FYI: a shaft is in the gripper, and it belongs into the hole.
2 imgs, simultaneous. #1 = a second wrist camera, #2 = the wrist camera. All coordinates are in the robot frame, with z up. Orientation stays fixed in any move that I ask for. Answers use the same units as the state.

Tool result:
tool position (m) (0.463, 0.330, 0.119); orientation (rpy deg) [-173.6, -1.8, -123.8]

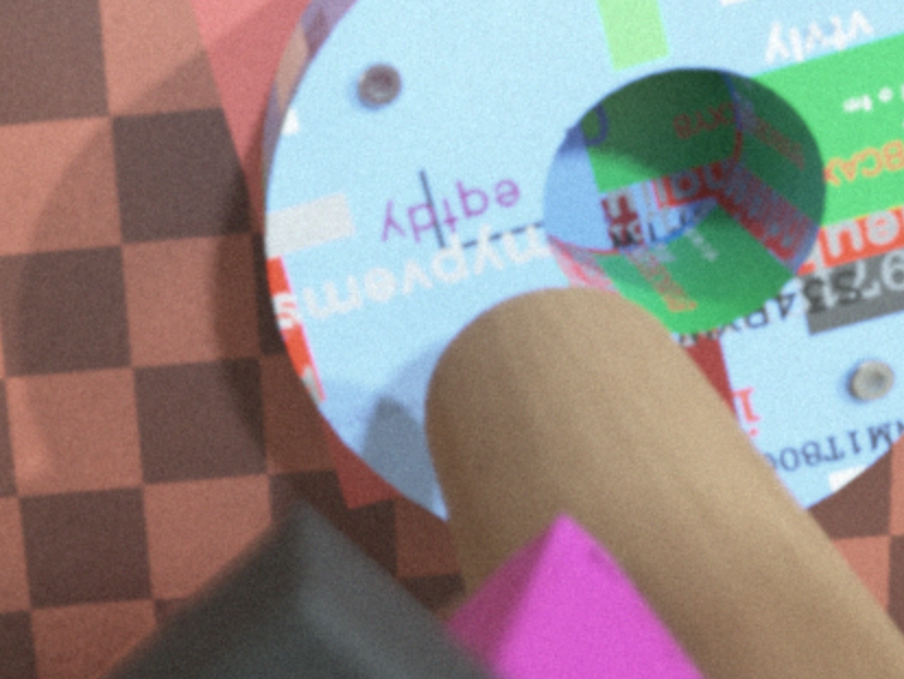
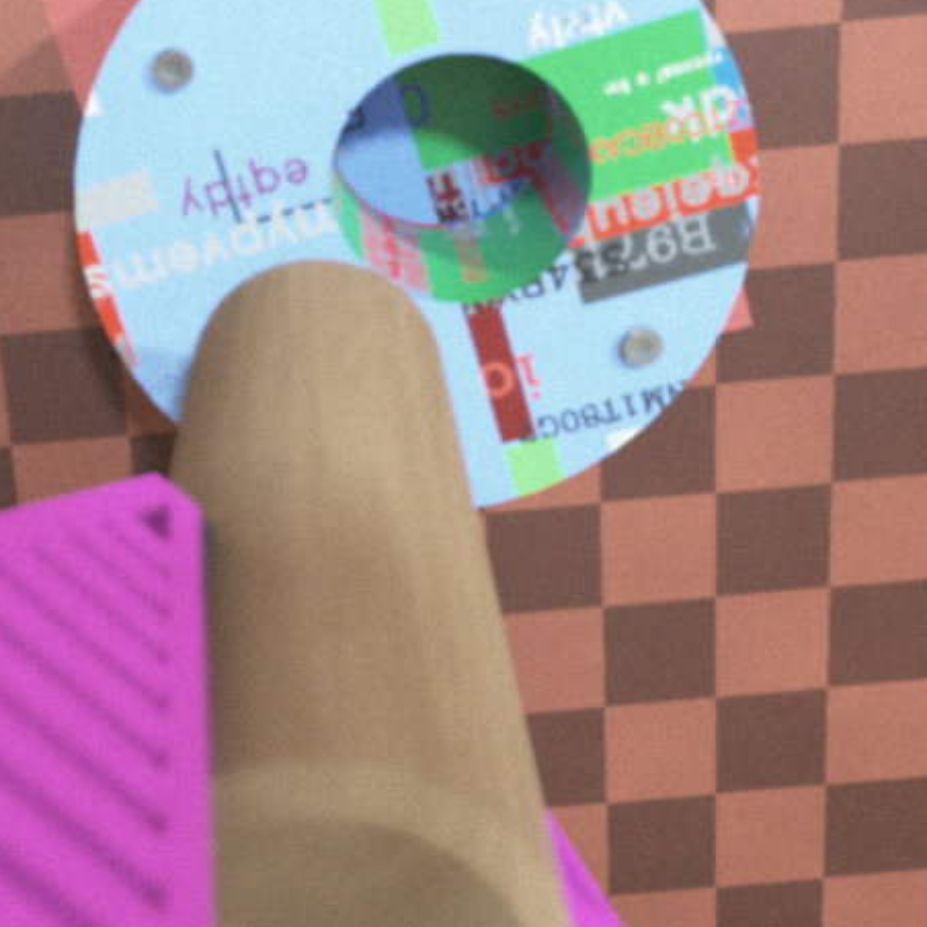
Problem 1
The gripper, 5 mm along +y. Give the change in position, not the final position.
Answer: (0.000, 0.005, 0.000)
